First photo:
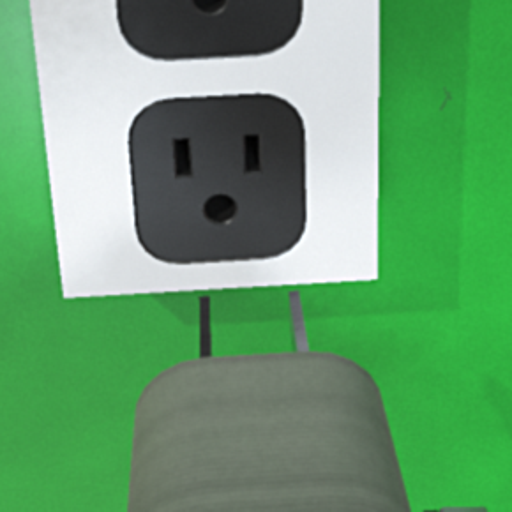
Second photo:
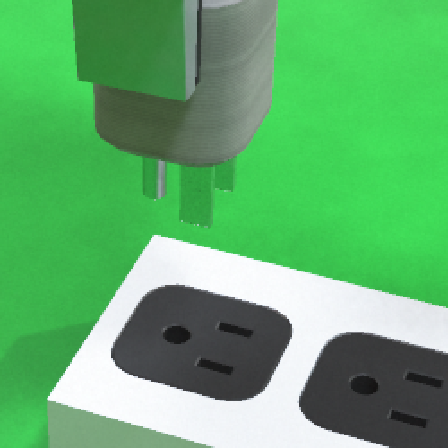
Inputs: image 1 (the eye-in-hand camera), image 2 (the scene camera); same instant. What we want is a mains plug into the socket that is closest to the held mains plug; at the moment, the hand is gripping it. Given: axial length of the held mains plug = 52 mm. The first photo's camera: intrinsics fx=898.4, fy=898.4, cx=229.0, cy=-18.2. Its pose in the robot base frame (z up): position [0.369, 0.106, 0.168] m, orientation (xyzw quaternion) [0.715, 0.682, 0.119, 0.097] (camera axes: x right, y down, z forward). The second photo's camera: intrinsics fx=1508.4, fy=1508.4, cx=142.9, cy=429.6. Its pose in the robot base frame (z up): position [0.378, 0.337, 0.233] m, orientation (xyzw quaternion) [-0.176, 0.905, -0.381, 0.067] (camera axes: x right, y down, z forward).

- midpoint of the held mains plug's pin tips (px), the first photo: [250, 339]
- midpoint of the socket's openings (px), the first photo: [219, 181]
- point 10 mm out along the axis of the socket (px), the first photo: [220, 211]
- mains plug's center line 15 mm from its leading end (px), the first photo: [257, 420]
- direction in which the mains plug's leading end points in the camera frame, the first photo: [-0.04, -0.32, 0.95]
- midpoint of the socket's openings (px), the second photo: [202, 340]
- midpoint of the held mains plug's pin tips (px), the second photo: [182, 200]
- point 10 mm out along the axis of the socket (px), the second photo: [204, 304]
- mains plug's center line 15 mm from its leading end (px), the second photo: [183, 134]
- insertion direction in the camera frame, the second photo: [-0.01, 0.71, 0.70]
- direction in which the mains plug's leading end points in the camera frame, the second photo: [0.01, 0.72, 0.69]
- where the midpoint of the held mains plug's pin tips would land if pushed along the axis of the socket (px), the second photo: [177, 345]
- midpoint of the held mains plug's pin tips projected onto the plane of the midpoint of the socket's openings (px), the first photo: [238, 201]

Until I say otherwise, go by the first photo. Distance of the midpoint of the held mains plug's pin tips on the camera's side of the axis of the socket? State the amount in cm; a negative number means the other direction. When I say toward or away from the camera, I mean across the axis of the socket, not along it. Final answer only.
-0.45

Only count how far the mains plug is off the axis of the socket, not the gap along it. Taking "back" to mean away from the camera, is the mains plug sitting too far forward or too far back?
too far back

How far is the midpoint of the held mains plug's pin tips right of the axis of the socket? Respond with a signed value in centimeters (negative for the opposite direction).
0.33

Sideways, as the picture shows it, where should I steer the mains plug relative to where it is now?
Further left
